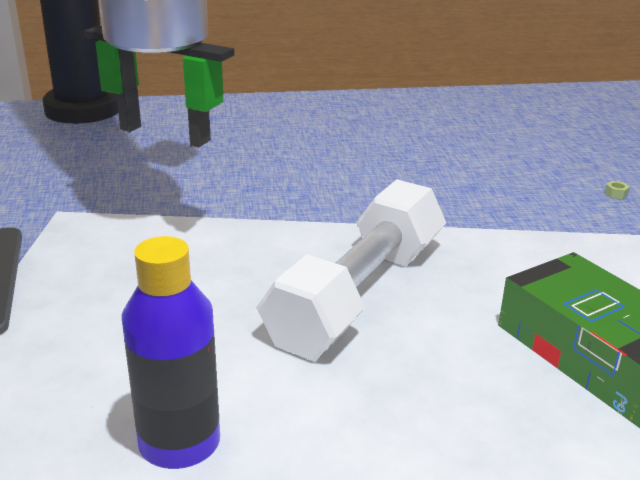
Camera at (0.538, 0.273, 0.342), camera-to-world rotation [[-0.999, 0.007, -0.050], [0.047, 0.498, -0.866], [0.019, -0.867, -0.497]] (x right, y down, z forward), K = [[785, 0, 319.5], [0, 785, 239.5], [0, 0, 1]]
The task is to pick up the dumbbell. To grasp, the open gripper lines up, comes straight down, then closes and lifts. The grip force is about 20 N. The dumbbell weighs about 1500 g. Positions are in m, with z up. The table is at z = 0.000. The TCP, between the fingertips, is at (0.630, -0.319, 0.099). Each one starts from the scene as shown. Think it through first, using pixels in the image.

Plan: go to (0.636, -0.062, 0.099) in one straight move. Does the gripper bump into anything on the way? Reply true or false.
Path of the gripper's tip: (165, 136) to (91, 326)
Height above the table: 0.099 m to 0.099 m
After 0.189 m, a finger hits the bottle at (167, 236).
Answer: true

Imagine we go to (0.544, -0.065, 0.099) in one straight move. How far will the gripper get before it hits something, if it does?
Path of the gripper's tip: (165, 136) to (269, 320)
Height above the table: 0.099 m to 0.099 m
After 0.244 m, a finger hits the bottle at (191, 284).
Answer: About 0.244 m
